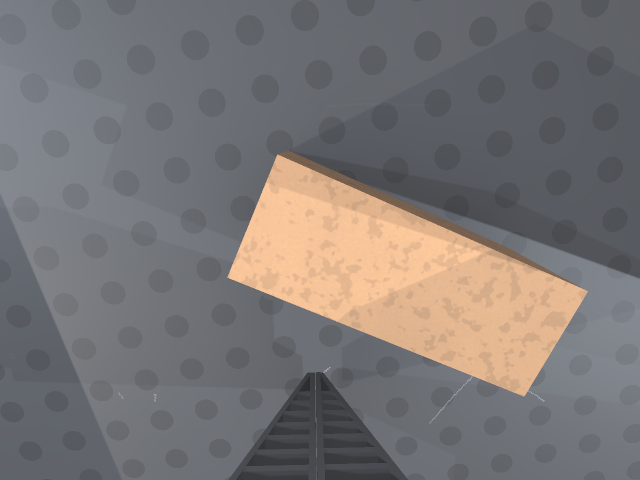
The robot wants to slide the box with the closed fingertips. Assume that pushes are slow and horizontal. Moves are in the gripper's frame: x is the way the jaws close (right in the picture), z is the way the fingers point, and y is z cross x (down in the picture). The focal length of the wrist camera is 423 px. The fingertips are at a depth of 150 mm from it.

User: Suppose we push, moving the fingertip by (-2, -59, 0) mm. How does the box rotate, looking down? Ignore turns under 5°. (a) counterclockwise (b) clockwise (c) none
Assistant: b

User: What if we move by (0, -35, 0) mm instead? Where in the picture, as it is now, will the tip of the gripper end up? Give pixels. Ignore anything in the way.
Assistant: (314, 296)
